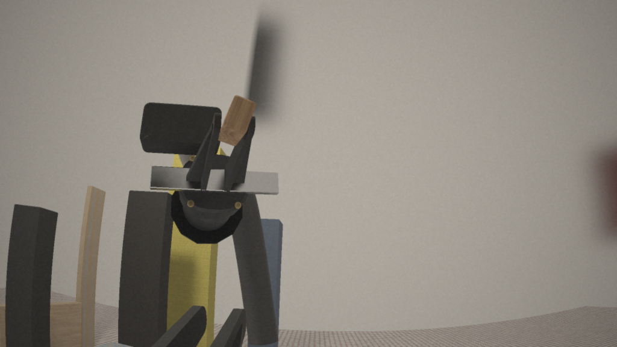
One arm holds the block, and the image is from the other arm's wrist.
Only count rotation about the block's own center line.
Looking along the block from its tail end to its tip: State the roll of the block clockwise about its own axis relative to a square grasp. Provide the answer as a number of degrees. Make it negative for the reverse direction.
-17
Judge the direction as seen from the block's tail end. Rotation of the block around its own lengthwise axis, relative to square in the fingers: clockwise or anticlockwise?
Anticlockwise
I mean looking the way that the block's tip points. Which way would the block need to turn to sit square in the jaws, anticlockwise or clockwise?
Clockwise
